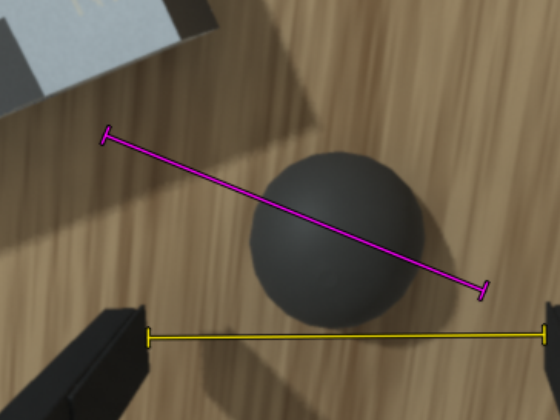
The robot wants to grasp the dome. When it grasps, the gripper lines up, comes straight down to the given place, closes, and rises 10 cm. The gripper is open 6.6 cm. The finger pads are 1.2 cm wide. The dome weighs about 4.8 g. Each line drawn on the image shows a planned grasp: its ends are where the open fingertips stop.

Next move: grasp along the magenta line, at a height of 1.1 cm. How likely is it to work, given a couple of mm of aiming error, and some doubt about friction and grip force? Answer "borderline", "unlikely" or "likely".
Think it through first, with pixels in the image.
Open fingertips: (105, 135) and (483, 290)
Way in: clear.
The fingers overlap it by 0.5 cm from their tips.
They meet a corner or a slope.
That's too steep for friction to hold.
Answer: unlikely
